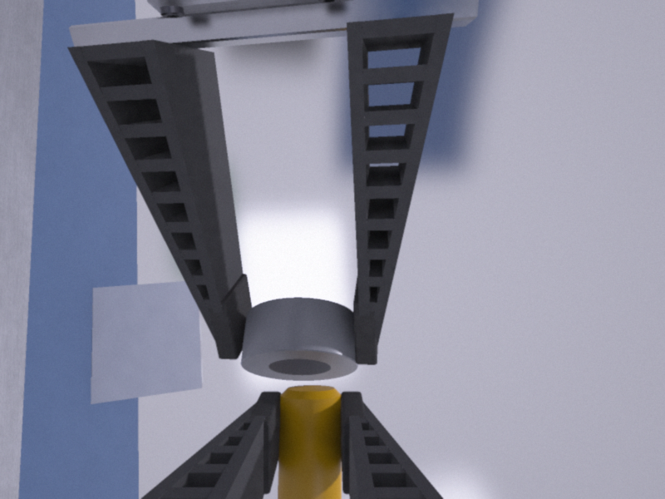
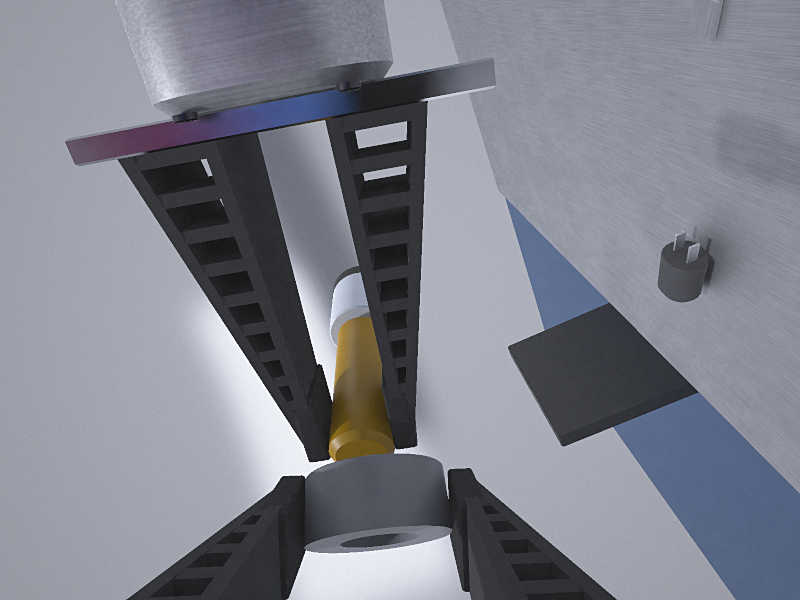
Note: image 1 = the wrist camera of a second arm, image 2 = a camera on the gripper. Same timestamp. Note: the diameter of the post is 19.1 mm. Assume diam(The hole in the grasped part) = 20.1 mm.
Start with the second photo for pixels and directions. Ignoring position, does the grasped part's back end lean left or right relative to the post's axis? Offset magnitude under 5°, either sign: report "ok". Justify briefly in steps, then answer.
Leading end at (375, 474)
10 mm back along its center line: (377, 514)
If it were straight, that would be at (375, 509)
The difference has a component of 2.5 px right
At about 3.85 px/mm, that's 2.5 / 3.85 = 0.6 mm
Its back end leans asin(0.6 / 10) = 3° that way, so its leading end points left
=> ok
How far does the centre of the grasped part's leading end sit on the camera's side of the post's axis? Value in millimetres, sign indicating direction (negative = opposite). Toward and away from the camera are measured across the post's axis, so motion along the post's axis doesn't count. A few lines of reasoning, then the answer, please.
The second photo: leading end at (375, 474), post at (361, 456)
The first photo: leading end at (300, 367), post at (311, 388)
Let g be the gap along the axis, d the offset away from the second photo's camera, and s the offset to the right in the second photo
s ≈ 3.7 mm
In the second photo it looks 4.8 mm out along the axis: 0.82 g + 0.57 d - 0.01 s = 4.8
In the first photo it looks 6.2 mm out along the axis: 0.99 g + 0.12 d + 0.03 s = 6.2
Solving: g = 6.2 mm, d = -0.4 mm
=> 0.4
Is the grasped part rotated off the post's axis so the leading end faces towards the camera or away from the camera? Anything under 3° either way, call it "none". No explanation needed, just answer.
towards
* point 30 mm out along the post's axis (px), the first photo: (312, 293)
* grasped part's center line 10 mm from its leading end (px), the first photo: (301, 337)
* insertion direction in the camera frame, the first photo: [0.00, 0.97, -0.23]
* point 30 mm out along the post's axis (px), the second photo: (360, 568)
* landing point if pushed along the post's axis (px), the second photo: (374, 455)
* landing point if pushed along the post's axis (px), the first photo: (299, 387)
